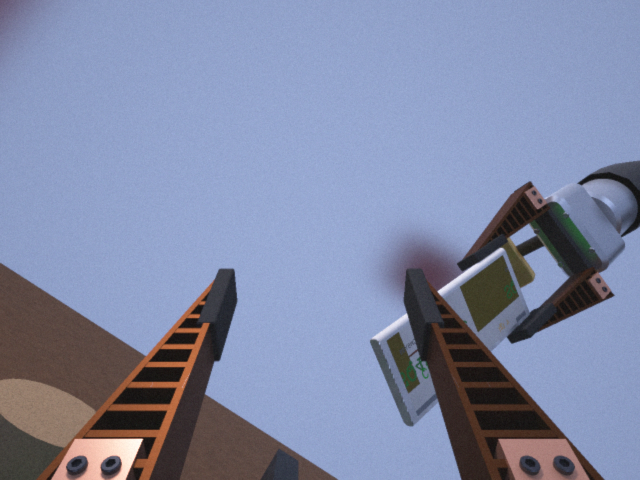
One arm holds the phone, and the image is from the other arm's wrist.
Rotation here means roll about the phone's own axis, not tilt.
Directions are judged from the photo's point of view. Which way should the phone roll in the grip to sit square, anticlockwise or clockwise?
anticlockwise

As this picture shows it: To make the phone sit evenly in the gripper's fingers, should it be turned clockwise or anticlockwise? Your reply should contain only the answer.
anticlockwise

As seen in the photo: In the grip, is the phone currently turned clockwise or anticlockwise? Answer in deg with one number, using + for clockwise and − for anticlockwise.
16

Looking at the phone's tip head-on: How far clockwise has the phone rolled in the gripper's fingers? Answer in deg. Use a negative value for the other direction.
16
